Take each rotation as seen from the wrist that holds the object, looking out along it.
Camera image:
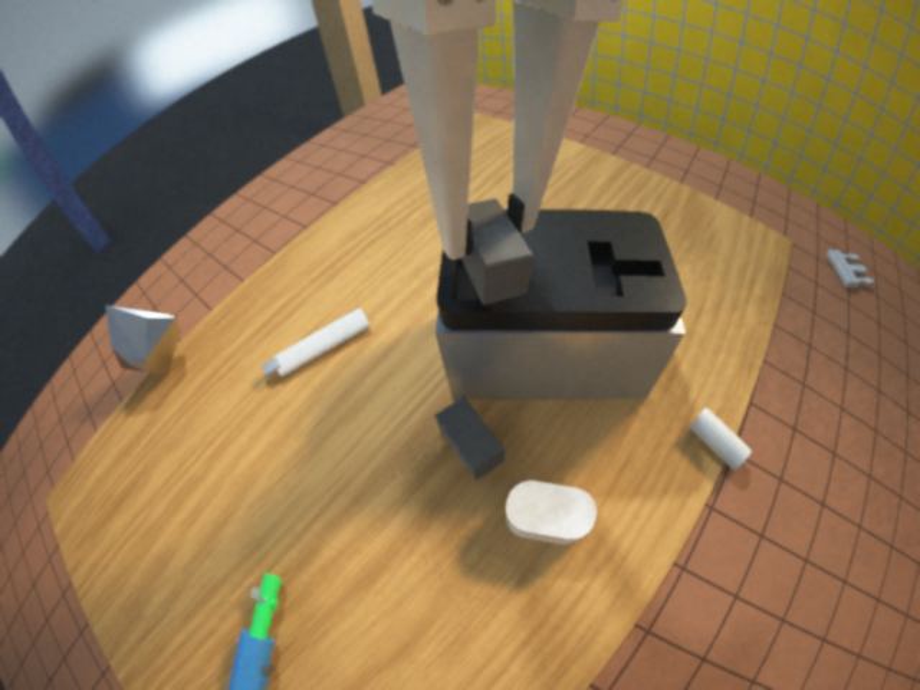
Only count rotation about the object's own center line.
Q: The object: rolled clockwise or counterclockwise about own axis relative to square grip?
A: clockwise
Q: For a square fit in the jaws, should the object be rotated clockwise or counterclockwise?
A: counterclockwise
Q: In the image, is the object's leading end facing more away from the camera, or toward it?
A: away
